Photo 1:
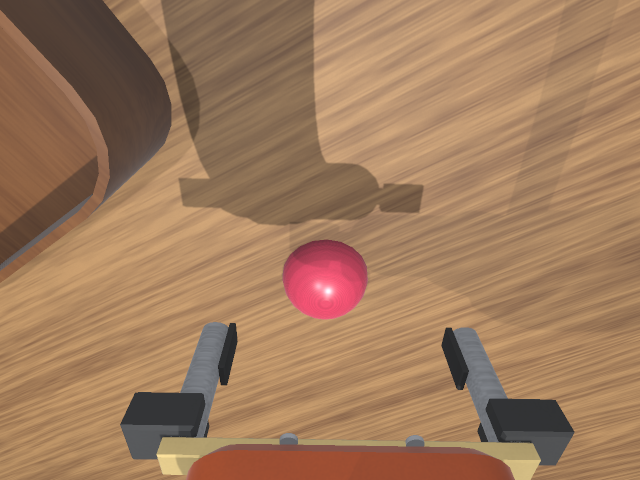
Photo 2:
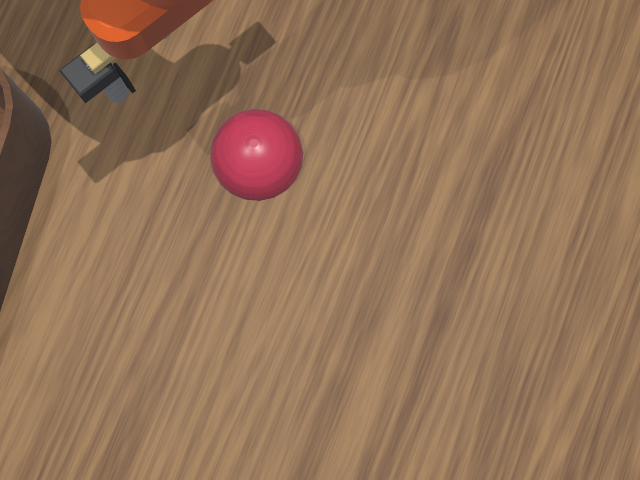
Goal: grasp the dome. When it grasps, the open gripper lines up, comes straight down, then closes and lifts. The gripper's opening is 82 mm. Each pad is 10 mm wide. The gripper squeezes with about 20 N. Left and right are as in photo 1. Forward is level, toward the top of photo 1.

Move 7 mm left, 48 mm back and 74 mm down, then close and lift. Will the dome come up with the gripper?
No

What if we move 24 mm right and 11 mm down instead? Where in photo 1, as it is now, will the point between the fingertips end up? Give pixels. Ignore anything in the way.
[396, 315]

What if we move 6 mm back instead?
[340, 344]
